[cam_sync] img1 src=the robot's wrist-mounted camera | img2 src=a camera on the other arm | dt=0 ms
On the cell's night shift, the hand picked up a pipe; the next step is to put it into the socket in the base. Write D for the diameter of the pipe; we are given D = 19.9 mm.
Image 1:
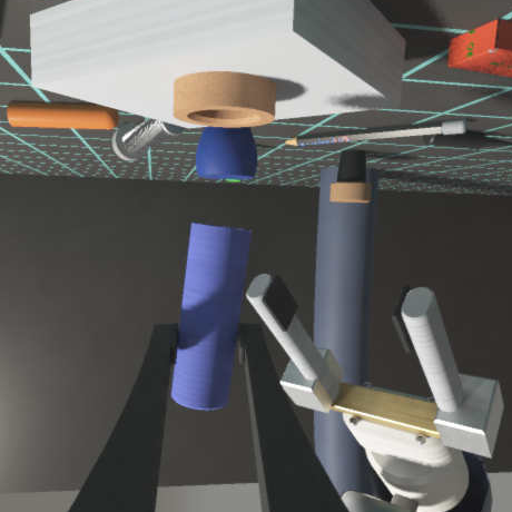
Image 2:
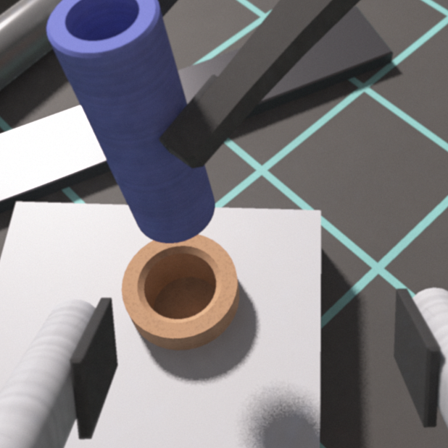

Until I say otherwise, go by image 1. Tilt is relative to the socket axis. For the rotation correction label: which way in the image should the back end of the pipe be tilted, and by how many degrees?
Right, 6°

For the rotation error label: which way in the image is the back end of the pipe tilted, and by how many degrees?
Left, 6°

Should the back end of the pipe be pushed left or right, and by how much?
Right, 6°

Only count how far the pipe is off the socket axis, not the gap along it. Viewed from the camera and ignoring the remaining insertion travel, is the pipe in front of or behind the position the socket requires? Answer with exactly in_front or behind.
in_front

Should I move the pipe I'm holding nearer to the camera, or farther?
I should move it farther.

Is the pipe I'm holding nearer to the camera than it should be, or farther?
It's nearer than it should be.
